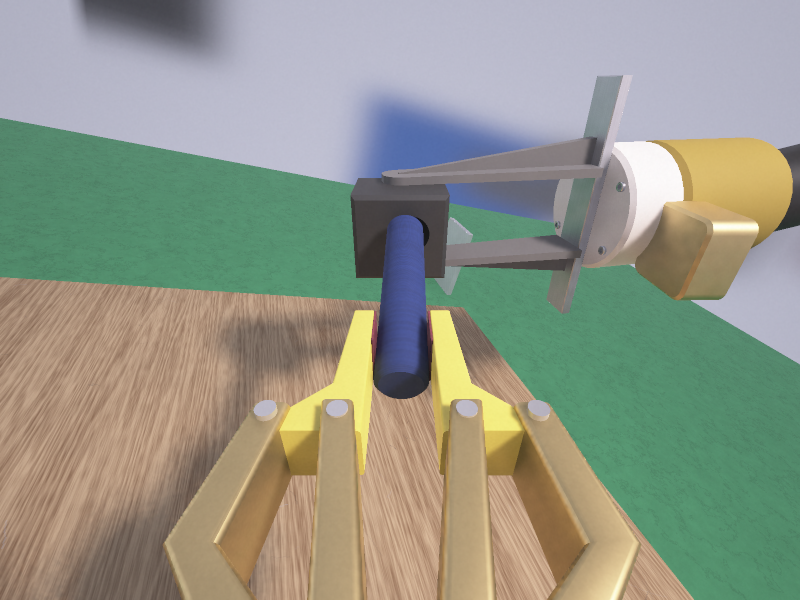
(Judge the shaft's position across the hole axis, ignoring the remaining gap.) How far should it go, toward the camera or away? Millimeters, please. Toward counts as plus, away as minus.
-3.6 mm
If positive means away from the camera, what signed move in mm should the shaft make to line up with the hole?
+3.6 mm
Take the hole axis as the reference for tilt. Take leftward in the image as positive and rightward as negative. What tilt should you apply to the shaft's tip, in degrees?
2°
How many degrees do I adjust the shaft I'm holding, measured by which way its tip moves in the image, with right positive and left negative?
-2°
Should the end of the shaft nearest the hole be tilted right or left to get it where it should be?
left
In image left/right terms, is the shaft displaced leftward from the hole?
Yes
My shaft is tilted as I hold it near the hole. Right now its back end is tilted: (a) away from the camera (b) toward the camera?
a
